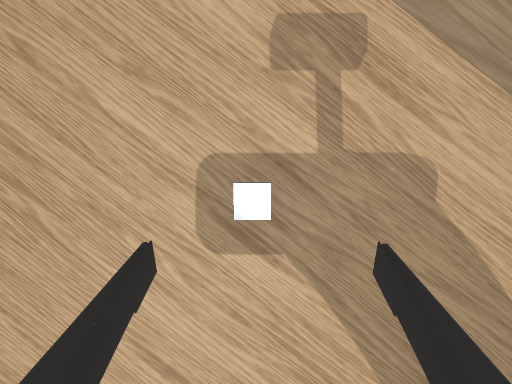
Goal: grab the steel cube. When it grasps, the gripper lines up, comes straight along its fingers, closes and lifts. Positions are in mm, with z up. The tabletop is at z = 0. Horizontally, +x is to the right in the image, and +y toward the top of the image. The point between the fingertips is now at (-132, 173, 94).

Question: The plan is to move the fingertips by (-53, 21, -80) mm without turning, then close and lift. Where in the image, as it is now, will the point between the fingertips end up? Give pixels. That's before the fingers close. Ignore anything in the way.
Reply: (189, 197)

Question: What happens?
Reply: A finger hits the steel cube on the way in.

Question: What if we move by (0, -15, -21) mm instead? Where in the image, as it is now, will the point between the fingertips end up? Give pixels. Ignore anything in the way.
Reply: (263, 274)

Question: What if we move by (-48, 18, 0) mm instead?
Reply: (157, 216)
